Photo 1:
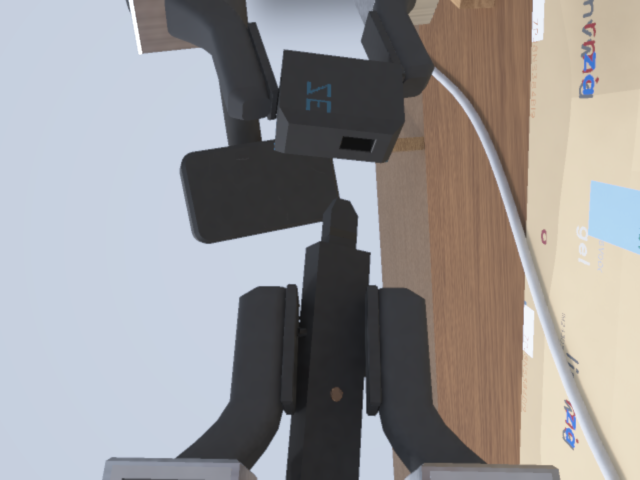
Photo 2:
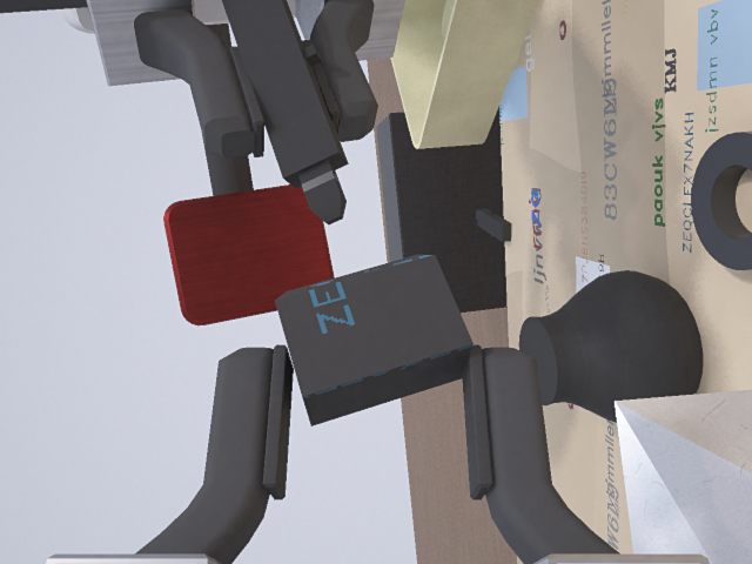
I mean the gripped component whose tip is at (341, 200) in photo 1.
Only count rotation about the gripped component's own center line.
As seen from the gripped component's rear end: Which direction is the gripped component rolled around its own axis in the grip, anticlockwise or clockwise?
clockwise
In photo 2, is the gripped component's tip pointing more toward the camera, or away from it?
toward
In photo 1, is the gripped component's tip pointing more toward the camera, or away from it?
away
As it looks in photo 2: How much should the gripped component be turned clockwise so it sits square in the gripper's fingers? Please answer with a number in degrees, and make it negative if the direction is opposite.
29
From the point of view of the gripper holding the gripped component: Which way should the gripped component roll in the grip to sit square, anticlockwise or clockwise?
anticlockwise
